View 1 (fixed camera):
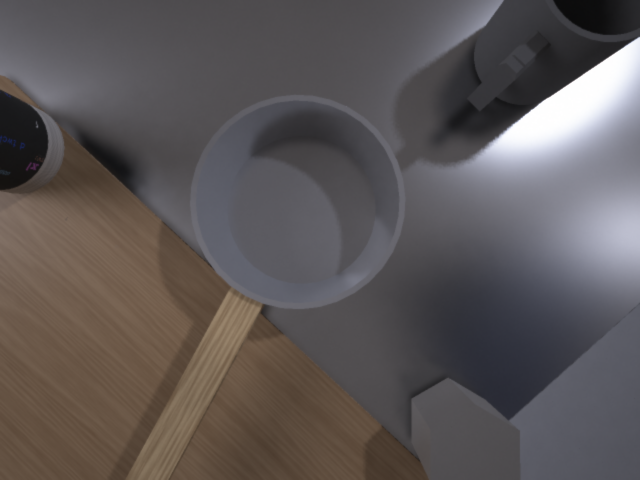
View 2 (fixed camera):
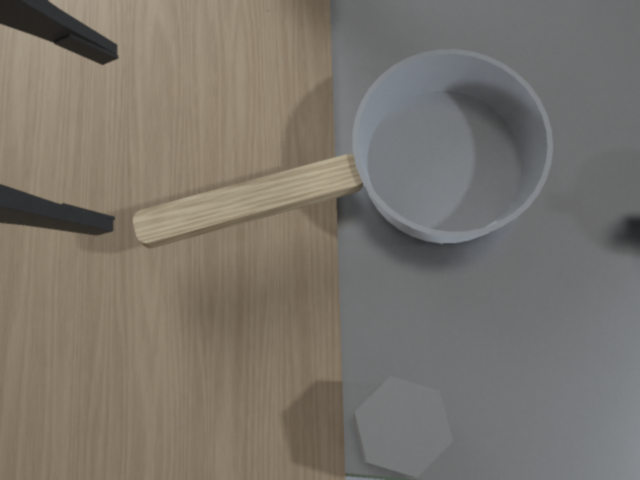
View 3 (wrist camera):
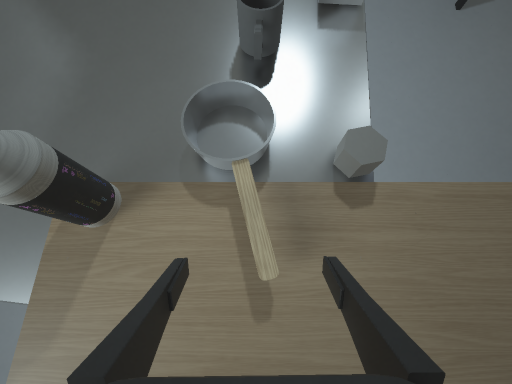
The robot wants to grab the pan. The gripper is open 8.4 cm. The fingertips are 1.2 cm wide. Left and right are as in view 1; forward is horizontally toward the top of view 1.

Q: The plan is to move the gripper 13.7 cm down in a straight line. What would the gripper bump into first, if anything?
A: Nothing
